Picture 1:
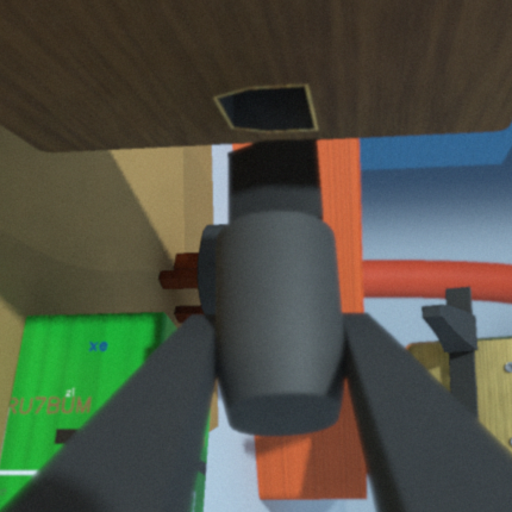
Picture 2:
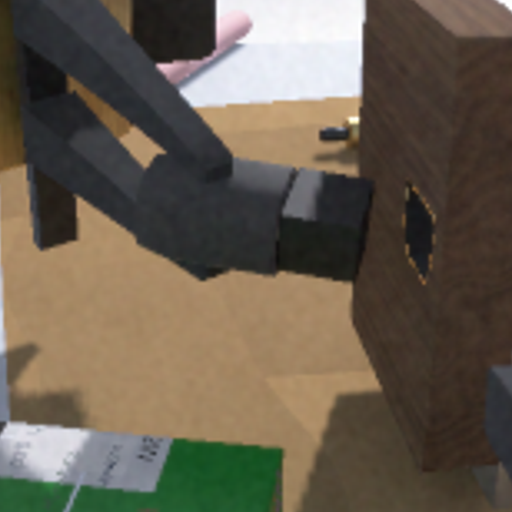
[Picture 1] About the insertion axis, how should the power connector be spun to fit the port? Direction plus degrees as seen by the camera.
CCW 8°

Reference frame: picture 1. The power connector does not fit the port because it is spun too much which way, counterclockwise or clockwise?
clockwise

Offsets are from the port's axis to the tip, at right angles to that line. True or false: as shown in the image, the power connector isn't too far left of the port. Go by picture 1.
True

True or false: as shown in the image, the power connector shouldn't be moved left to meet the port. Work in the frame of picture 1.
False

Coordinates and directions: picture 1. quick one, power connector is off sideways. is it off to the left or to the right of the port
to the right

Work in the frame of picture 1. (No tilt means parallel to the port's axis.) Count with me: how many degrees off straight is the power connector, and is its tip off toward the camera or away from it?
22 degrees, away from the camera.

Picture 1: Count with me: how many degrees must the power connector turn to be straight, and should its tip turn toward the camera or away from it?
22 degrees, toward the camera.
